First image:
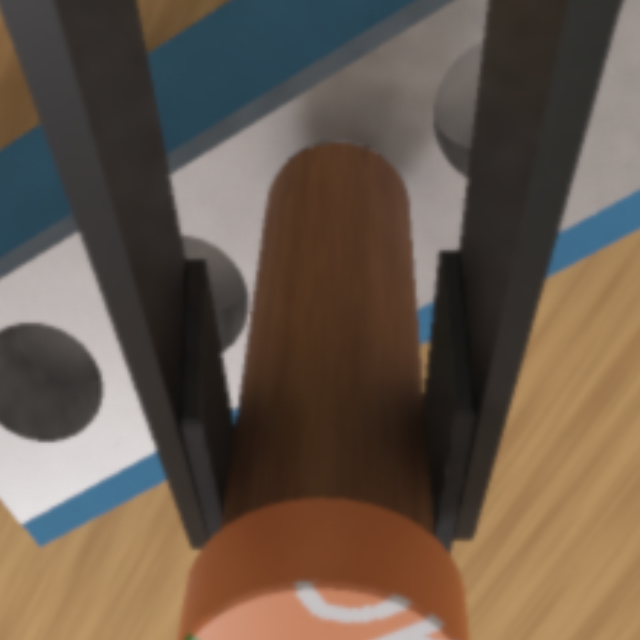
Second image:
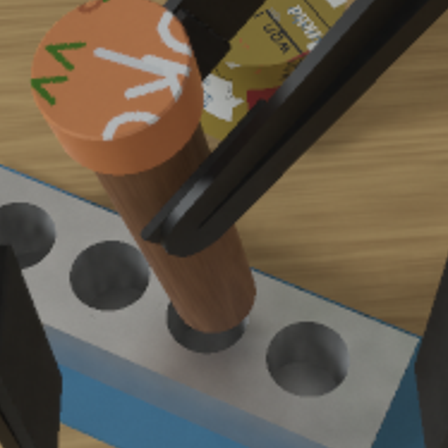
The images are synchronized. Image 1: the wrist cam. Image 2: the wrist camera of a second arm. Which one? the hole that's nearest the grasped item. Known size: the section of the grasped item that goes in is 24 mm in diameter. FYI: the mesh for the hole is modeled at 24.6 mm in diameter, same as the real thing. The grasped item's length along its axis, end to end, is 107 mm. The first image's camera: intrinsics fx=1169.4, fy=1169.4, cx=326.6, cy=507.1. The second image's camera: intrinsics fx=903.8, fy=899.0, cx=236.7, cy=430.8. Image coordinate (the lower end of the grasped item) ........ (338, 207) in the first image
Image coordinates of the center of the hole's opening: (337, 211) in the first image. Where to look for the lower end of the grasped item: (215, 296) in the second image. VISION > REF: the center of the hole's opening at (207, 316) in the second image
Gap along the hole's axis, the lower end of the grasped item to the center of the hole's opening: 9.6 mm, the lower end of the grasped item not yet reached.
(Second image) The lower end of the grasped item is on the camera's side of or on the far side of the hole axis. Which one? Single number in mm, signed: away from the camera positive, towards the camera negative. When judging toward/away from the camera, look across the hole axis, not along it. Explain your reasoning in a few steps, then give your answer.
The second image: tip at (215, 296), hole at (207, 316)
The first image: tip at (338, 207), hole at (337, 211)
Let g be the gap along the axis, d the offset away from the second image's camera, and s the offset to the right in the second image
s ≈ 2.9 mm
In the second image it looks 5.6 mm out along the axis: 0.47 g + 0.89 d - 0.01 s = 5.6
In the first image it looks -0.7 mm out along the axis: 0.26 g - 0.44 d - 0.86 s = -0.7
Solving: g = 9.3 mm, d = 1.4 mm
=> +1.4
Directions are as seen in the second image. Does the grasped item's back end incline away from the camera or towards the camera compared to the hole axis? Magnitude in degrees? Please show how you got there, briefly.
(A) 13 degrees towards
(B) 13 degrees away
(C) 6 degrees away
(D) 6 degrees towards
Tip at (215, 296)
50 mm back along its center line: (178, 215)
If it were straight, that would be at (211, 194)
The difference has a component of 17.5 px towards the camera
At about 3.56 px/mm, that's 17.5 / 3.56 = 4.9 mm
Its back end leans asin(4.9 / 50) = 6° that way, so its tip points away from the camera
=> D
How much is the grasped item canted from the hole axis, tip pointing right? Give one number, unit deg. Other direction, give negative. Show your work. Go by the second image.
Tip at (215, 296)
50 mm back along its center line: (178, 215)
If it were straight, that would be at (211, 194)
The difference has a component of 33.6 px left
At about 4.21 px/mm, that's 33.6 / 4.21 = 8.0 mm
Its back end leans asin(8.0 / 50) = 9° that way, so its tip points right
=> +9
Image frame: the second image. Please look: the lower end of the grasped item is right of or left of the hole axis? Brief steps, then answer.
Tip at (215, 296), hole at (207, 316)
Gap along the axis ≈ 9.6 mm
Pushed straight in, it lands at (216, 311)
Its miss has a component of 9.7 px right
Scale that way ≈ 3.34 px/mm
Offset = 9.7 / 3.34 = 2.9 mm
=> Right
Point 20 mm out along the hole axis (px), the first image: (335, 244)
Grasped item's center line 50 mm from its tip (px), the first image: (332, 372)
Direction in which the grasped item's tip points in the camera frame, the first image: [0.02, -0.64, 0.77]
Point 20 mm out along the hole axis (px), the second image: (204, 282)
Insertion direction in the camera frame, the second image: [0.00, 0.35, 0.94]
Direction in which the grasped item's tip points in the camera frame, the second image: [0.15, 0.24, 0.96]
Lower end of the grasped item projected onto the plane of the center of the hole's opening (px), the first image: (339, 193)
